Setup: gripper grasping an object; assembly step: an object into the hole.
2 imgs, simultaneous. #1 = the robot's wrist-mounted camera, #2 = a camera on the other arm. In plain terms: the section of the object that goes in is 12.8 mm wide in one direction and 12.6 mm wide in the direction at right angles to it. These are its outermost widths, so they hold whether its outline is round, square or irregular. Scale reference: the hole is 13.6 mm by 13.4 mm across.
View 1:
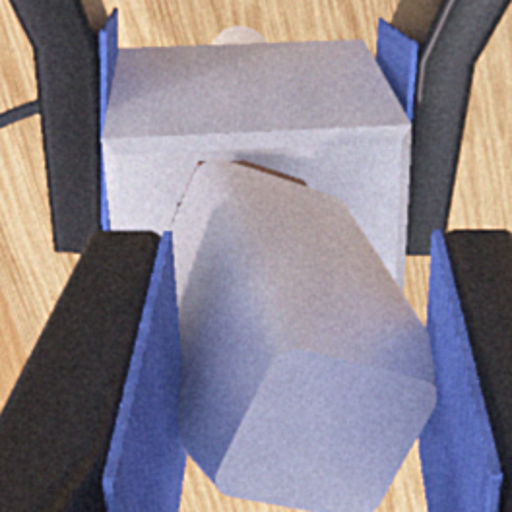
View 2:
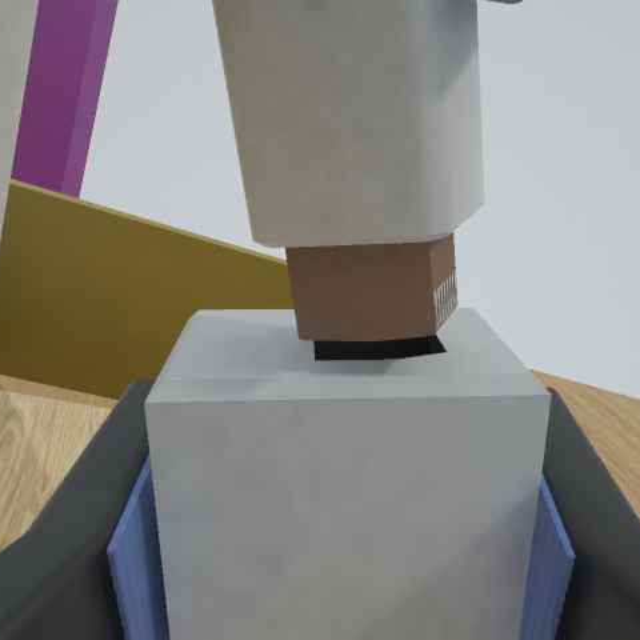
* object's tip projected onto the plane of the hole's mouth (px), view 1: [232, 196]
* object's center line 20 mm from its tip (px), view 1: [269, 295]
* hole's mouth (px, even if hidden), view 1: [234, 234]
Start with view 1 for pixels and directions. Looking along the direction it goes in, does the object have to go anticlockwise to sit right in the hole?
Yes
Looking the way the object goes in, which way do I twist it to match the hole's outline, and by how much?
Counterclockwise, 25°
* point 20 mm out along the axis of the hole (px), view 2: [381, 142]
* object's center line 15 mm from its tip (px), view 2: [368, 162]
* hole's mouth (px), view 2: [376, 339]
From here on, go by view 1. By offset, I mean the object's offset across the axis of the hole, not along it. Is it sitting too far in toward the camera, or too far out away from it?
Too far in toward the camera
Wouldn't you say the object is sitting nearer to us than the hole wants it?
Yes
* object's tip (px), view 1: [233, 209]
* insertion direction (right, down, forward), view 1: [-0.13, -0.45, 0.89]
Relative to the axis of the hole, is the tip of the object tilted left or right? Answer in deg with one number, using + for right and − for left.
-7
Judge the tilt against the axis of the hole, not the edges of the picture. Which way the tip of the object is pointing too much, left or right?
It points too much to the left.
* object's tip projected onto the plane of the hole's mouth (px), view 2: [383, 354]
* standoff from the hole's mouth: 0.4 cm
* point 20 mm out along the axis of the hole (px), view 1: [244, 322]
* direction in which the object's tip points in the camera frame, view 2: [0.11, 0.92, 0.38]
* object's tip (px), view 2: [384, 320]
